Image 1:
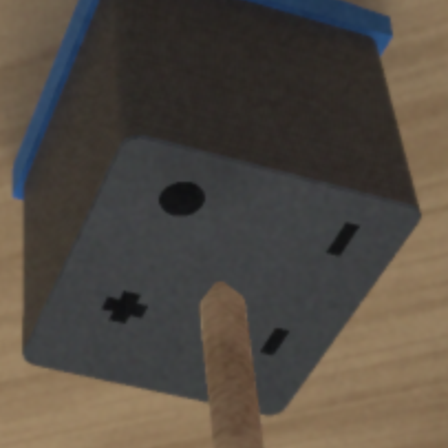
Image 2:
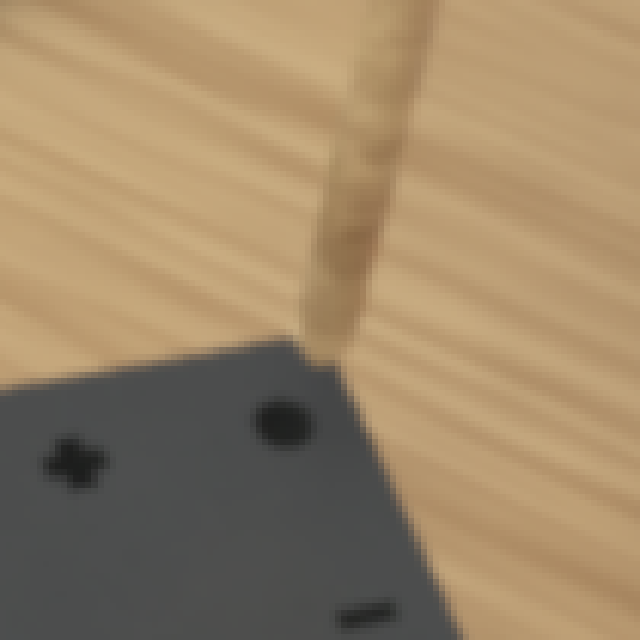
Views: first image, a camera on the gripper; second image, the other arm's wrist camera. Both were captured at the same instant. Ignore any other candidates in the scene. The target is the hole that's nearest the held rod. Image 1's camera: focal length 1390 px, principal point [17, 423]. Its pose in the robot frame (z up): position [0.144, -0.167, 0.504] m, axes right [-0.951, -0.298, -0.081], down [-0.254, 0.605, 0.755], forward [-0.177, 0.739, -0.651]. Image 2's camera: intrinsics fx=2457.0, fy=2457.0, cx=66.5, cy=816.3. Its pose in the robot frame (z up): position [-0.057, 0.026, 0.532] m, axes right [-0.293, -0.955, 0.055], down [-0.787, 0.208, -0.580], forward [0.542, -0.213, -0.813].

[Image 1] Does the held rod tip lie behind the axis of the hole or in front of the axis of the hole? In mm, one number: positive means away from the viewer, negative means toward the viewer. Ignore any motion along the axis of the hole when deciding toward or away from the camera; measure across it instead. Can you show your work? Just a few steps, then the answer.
Image 1: tip at [219, 286], hole at [182, 199]
Image 2: tip at [318, 359], hole at [284, 424]
Let g be the gap along the axis, d the offset away from image 1's camera, and s the offset to the right in image 1
s ≈ 3.6 mm
In image 1 it looks 11.4 mm out along the axis: 0.67 g + 0.75 d - 0.01 s = 11.4
In image 2 it looks 6.5 mm out along the axis: 0.66 g - 0.63 d - 0.41 s = 6.5
Solving: g = 14.4 mm, d = 2.4 mm
So: +2.4
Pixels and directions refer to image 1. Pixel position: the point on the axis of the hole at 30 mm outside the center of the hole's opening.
[199, 368]
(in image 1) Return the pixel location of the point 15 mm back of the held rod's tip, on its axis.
[230, 375]
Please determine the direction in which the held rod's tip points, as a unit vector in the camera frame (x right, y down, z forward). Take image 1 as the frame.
[0.01, -0.77, 0.63]
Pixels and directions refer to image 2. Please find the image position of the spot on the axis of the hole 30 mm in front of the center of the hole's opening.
[336, 201]
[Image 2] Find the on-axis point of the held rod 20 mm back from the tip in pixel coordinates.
[355, 201]
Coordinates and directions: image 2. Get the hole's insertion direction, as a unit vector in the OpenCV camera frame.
[-0.08, 0.52, 0.85]
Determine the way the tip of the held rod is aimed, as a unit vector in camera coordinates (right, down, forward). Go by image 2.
[-0.07, 0.52, 0.85]
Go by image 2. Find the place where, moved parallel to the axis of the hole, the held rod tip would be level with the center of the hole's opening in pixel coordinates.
[293, 458]
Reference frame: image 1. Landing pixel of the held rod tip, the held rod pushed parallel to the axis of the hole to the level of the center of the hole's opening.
[210, 209]
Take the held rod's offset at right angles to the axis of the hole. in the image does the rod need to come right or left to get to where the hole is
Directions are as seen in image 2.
left
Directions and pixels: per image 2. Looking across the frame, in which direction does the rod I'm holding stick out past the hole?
To the right.
